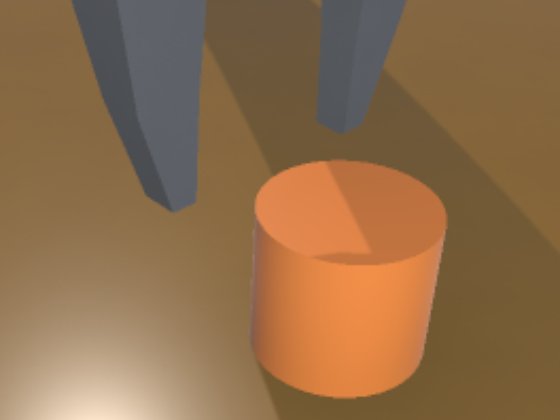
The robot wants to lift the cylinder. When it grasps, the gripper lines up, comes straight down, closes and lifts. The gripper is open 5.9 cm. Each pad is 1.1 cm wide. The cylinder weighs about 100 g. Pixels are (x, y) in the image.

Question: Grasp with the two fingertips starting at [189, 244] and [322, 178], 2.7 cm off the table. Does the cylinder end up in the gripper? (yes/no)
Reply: no
